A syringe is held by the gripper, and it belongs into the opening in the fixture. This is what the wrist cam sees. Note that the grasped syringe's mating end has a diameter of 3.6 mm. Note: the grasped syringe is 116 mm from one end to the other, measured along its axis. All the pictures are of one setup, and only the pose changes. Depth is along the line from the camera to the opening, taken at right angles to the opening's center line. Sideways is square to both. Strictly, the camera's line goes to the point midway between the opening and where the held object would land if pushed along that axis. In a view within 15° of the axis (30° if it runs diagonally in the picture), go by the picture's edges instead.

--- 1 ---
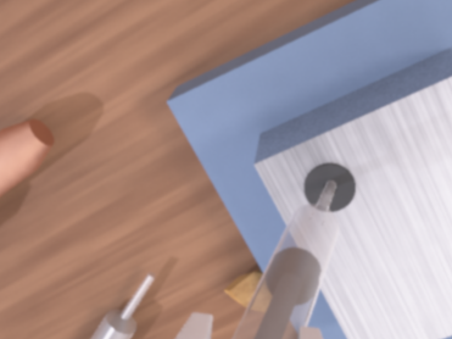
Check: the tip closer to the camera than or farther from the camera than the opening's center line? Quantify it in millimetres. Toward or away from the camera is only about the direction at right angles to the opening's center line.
closer, 1.8 mm

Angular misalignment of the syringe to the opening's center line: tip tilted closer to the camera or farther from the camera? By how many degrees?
closer, 1°

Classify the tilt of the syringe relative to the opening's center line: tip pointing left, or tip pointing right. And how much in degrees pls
right, 11°
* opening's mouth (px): (329, 188)
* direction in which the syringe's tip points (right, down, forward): [0.24, -0.40, 0.88]
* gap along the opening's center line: 1.3 mm

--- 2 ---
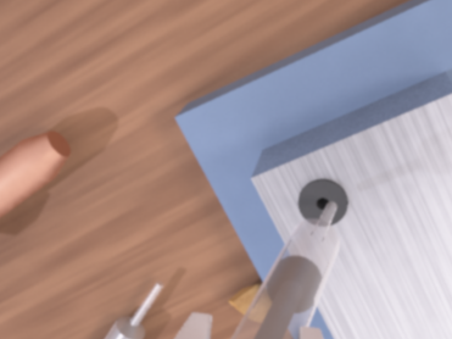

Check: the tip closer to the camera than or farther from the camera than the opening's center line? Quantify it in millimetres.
closer, 2.4 mm

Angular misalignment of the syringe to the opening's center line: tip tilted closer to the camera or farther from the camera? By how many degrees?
farther, 1°

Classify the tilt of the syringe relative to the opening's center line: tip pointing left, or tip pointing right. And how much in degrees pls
right, 8°
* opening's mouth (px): (322, 203)
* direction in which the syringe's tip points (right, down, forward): [0.24, -0.31, 0.92]
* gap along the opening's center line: 6.7 mm

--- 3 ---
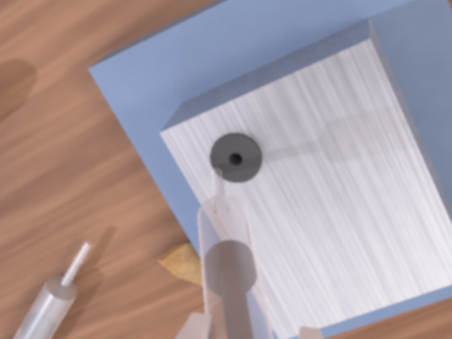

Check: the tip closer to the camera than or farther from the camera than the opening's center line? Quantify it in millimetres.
farther, 5.7 mm

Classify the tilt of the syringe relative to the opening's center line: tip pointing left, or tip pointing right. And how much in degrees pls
left, 14°
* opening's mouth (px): (235, 159)
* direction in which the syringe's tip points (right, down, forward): [-0.14, -0.44, 0.89]
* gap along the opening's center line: 1.0 mm

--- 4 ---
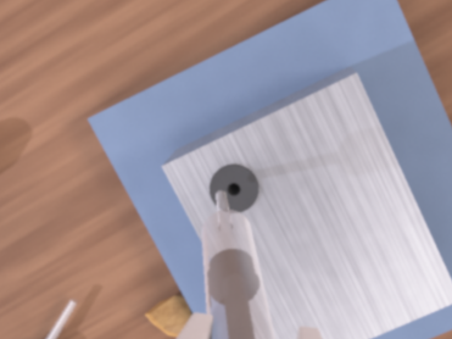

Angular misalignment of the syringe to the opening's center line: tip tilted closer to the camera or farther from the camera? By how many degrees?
closer, 4°

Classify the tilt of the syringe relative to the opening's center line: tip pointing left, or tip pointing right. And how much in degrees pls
left, 11°
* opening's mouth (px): (233, 189)
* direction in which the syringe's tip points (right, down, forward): [-0.13, -0.35, 0.93]
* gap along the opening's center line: 8.3 mm

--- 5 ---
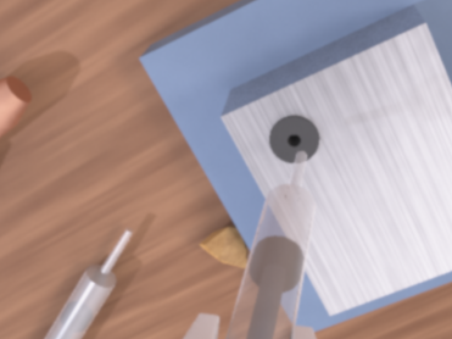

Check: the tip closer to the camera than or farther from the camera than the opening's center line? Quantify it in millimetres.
closer, 0.6 mm

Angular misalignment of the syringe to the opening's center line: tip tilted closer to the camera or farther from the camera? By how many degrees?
closer, 7°

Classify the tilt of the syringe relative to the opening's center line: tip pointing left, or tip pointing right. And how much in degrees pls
right, 5°
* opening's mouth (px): (294, 140)
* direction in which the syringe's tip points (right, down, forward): [0.14, -0.52, 0.84]
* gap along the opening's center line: 12.1 mm

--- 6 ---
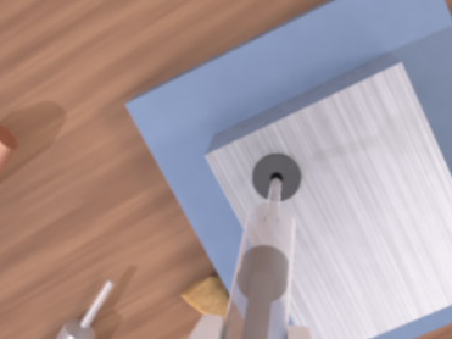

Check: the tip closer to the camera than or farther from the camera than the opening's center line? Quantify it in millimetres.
closer, 1.7 mm

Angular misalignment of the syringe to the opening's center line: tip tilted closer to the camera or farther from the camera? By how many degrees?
closer, 7°

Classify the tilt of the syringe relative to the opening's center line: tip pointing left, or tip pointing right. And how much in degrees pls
right, 2°
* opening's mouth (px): (276, 178)
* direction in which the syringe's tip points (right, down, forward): [0.06, -0.40, 0.91]
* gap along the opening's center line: 10.2 mm

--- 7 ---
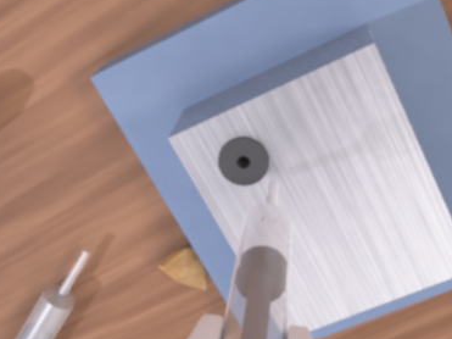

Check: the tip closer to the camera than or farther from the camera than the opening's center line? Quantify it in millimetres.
farther, 3.5 mm

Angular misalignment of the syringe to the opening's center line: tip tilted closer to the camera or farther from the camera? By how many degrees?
0°

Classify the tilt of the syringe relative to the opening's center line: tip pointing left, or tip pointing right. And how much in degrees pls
0°
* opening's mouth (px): (243, 162)
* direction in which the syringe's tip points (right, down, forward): [0.05, -0.40, 0.92]
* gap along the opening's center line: 3.8 mm

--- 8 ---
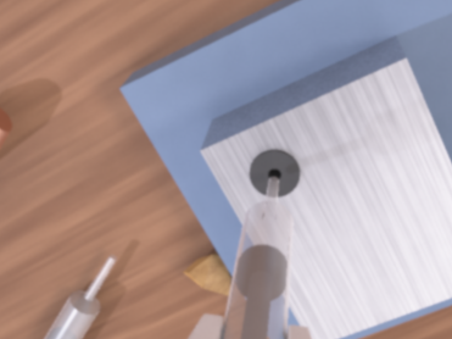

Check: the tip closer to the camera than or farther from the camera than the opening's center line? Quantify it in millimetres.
0.0 mm

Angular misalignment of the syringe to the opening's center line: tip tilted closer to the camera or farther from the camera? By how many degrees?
0°

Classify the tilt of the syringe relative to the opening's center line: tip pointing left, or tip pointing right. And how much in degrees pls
0°
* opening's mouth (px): (274, 174)
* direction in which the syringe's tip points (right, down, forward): [0.05, -0.41, 0.91]
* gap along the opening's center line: 4.5 mm
